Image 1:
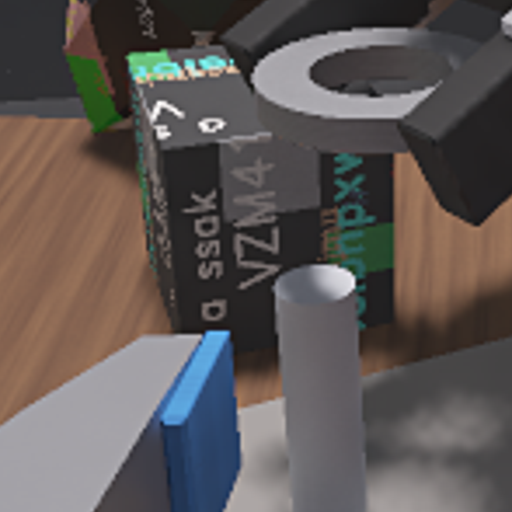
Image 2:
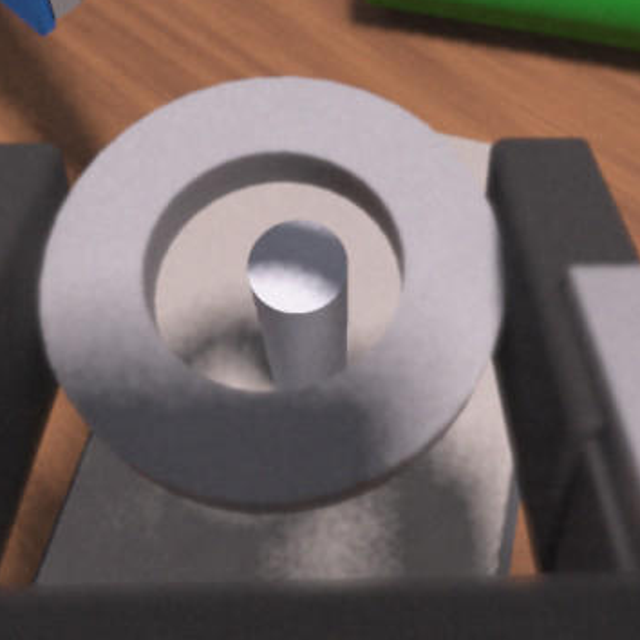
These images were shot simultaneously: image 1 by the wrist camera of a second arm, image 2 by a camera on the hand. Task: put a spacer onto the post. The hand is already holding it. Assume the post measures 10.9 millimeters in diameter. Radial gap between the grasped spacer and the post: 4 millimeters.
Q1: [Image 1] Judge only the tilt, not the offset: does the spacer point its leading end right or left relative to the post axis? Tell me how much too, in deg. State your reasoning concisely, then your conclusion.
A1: Leading end at (382, 103)
10 mm back along its center line: (378, 33)
If it were straight, that would be at (379, 32)
The difference has a component of 0.6 px left
At about 7.72 px/mm, that's 0.6 / 7.72 = 0.1 mm
Its back end leans asin(0.1 / 10) = 1° that way, so its leading end points right
Answer: Right, 1 degree

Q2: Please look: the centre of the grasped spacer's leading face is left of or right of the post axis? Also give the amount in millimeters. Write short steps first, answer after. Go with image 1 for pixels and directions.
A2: Leading end at (382, 103), post at (314, 284)
Gap along the axis ≈ 23.2 mm
Pushed straight on, it lands at (388, 257)
Its miss has a component of 75.4 px right
Scale that way ≈ 7.33 px/mm
Offset = 75.4 / 7.33 = 10.3 mm
Answer: Right, 10.3 mm

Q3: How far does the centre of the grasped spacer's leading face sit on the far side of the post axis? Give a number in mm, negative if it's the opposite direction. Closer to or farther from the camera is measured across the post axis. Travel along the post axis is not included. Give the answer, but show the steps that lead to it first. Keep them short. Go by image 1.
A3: Image 1: leading end at (382, 103), post at (314, 284)
Image 2: leading end at (278, 289), post at (297, 265)
Let g be the gap along the axis, d the offset away from image 1's camera, and s the offset to the right in image 1
s ≈ 10.3 mm
In image 1 it looks 23.3 mm out along the axis: 0.87 g + 0.48 d - 0.02 s = 23.3
In image 2 it looks -1.7 mm out along the axis: 0.4 g - 0.59 d - 0.7 s = -1.7
Solving: g = 23.4 mm, d = 6.5 mm
Answer: 6.5

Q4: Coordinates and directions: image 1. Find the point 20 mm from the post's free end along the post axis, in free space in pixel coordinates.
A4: (305, 149)

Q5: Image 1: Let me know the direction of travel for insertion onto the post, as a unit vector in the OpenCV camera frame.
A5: [-0.02, 0.91, 0.42]

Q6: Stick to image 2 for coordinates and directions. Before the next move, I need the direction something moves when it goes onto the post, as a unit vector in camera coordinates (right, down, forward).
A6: [-0.01, 0.47, 0.88]

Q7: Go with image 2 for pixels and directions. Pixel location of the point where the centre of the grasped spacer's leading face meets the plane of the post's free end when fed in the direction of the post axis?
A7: (293, 376)
